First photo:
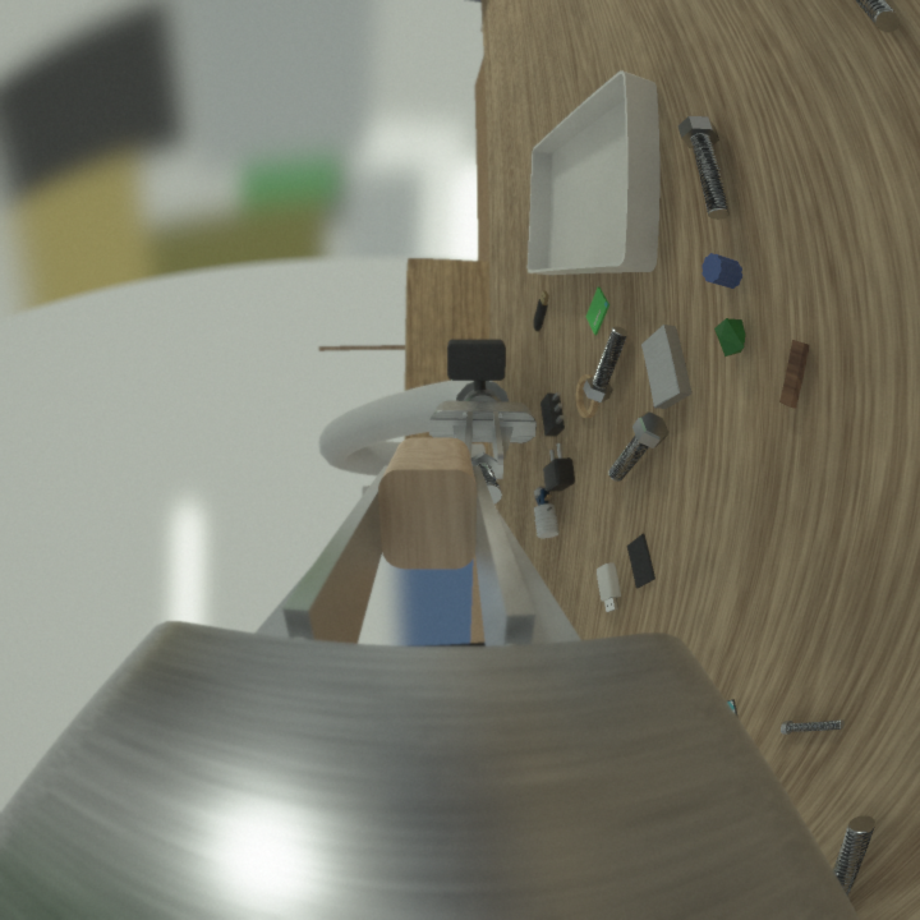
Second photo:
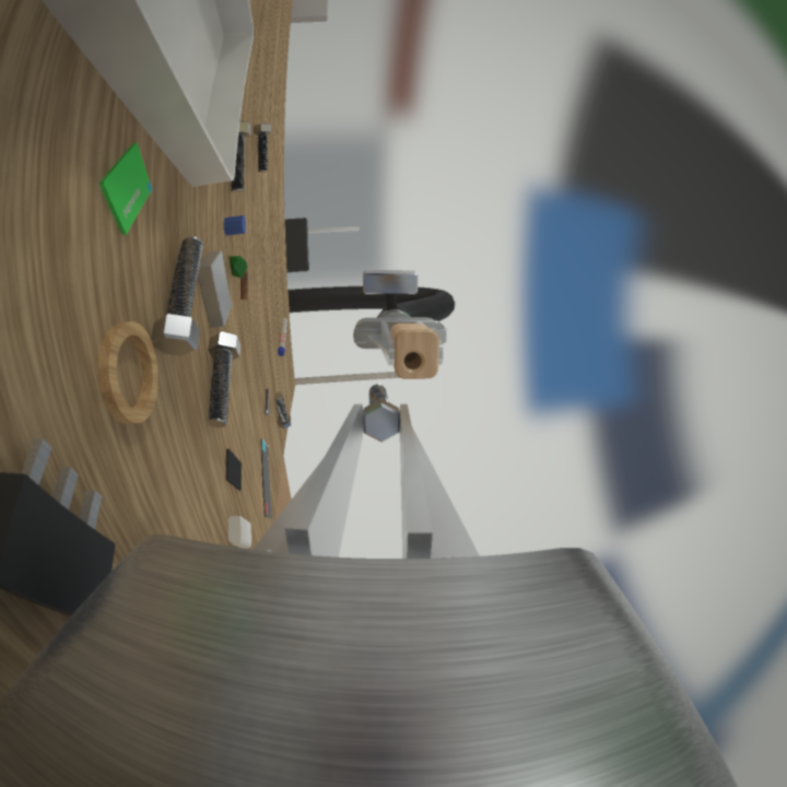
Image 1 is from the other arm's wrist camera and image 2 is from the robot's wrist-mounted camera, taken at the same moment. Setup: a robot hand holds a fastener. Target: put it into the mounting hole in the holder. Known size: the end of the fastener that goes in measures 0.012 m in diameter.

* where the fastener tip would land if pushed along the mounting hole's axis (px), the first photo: [497, 515]
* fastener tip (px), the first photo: [491, 495]
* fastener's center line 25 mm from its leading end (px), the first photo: [486, 481]
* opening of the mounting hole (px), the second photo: [413, 361]

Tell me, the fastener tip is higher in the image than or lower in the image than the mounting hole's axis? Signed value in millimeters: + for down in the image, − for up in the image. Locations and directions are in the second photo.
14.9

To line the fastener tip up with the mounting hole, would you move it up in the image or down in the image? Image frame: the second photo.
up

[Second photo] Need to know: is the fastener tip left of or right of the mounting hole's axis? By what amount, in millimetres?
27.4 mm left

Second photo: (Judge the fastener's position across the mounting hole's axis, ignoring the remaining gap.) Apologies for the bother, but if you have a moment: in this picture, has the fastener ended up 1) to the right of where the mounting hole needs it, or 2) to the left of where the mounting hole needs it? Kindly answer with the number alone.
2
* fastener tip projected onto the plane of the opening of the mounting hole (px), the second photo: [376, 381]
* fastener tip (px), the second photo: [377, 392]
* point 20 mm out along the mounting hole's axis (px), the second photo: [417, 367]
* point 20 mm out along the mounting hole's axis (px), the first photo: [440, 474]
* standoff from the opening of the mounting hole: 29.1 mm
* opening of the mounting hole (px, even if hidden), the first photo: [439, 486]
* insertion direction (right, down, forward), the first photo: [0.00, 0.25, -0.97]
